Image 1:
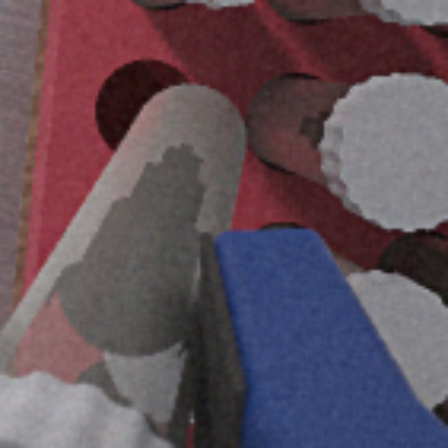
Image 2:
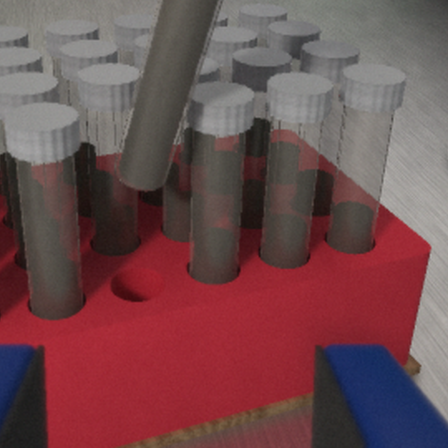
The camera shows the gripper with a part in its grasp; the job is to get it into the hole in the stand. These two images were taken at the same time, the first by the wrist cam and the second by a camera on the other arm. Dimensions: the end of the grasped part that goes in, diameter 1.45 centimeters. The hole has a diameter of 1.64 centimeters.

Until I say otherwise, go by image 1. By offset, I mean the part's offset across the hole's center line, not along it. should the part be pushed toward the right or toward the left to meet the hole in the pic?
toward the left
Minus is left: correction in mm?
-1.3 mm
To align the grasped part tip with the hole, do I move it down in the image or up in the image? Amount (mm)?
1.5 mm up
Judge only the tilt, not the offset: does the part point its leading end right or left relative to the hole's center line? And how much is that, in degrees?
13.9 degrees right
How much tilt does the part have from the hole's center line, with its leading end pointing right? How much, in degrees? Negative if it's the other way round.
13.9
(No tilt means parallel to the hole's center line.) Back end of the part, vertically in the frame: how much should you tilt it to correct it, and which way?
8.8°, up
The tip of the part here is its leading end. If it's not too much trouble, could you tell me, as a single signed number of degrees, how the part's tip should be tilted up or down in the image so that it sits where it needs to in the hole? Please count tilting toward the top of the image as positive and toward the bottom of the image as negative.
-8.8°
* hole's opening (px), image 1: (147, 111)
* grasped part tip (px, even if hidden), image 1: (190, 138)
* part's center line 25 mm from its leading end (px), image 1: (169, 190)
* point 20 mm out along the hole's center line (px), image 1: (164, 119)
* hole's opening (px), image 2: (138, 284)
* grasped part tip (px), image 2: (139, 175)
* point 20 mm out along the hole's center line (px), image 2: (137, 226)
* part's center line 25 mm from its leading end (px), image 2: (161, 99)
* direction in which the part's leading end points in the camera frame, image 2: [-0.26, 0.78, 0.58]
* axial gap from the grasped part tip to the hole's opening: 35.0 mm
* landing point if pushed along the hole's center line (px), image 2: (141, 280)
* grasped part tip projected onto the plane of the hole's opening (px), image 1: (155, 121)
